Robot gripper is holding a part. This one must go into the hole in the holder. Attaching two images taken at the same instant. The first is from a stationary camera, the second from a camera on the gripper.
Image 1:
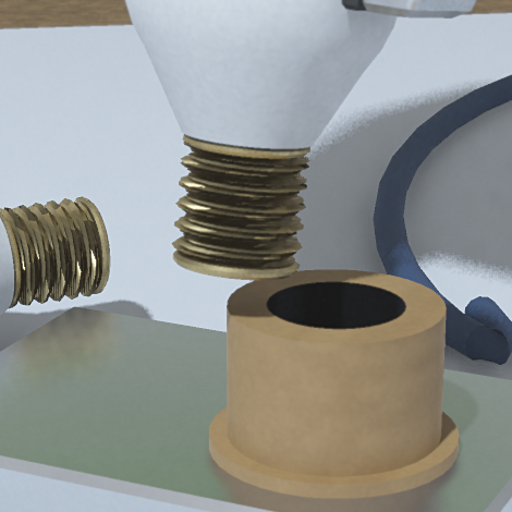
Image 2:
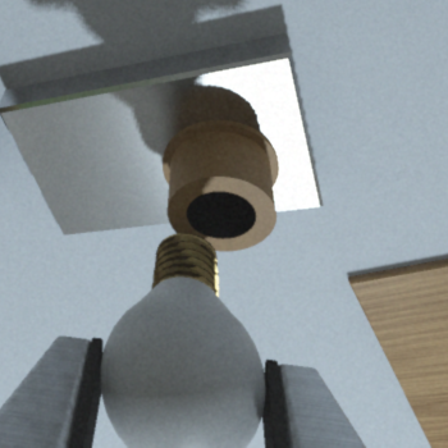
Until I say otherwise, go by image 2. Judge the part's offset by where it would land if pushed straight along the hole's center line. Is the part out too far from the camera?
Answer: Yes
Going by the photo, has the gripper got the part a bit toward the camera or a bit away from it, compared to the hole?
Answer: A bit away from the camera, 8.1 mm.
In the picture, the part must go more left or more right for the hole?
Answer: More right
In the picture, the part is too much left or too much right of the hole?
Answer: Too much left
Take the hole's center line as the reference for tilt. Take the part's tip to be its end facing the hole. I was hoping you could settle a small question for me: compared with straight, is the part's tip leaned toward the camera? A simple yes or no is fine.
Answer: No
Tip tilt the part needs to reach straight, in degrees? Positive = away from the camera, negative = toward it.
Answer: -9°
